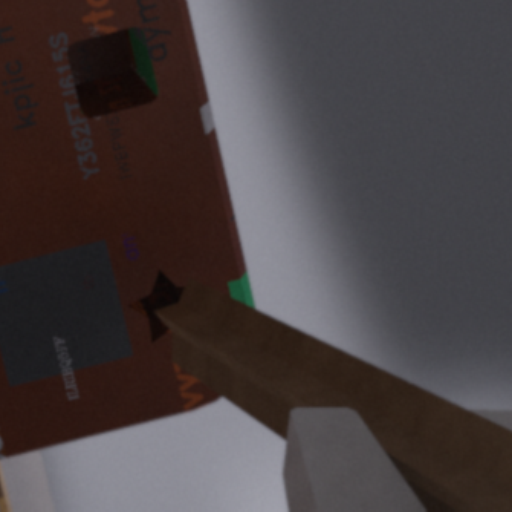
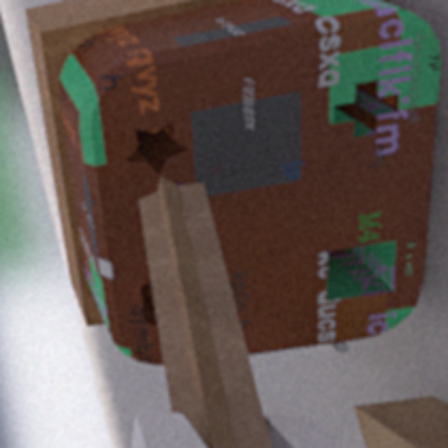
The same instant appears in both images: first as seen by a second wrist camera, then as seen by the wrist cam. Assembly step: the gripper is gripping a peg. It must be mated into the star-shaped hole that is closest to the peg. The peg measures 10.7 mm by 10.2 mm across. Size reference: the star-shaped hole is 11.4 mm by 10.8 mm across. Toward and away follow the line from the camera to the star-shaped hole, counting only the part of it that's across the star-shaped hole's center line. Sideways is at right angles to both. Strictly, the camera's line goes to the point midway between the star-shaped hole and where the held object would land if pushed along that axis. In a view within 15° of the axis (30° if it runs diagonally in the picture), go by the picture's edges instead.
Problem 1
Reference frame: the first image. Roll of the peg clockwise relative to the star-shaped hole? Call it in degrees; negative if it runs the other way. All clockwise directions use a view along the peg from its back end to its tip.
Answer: 15
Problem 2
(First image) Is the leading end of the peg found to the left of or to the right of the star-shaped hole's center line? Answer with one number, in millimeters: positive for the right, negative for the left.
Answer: 1.7
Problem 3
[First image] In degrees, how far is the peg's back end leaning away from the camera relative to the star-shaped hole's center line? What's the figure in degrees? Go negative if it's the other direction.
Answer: -10
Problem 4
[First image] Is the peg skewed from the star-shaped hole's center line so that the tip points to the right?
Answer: no
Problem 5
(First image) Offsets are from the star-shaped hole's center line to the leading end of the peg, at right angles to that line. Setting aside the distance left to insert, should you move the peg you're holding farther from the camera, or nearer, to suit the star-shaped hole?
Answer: Farther
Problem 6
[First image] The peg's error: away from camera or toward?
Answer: Toward the camera.
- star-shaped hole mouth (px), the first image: (168, 307)
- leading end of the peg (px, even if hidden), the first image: (189, 320)
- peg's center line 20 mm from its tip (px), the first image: (275, 370)
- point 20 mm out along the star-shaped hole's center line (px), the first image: (217, 399)
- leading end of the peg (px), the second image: (173, 194)
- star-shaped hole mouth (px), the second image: (156, 147)
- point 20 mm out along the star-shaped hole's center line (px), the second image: (204, 211)
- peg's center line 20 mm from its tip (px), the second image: (195, 298)
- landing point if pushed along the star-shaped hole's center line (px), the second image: (153, 166)
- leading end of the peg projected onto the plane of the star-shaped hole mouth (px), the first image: (168, 282)
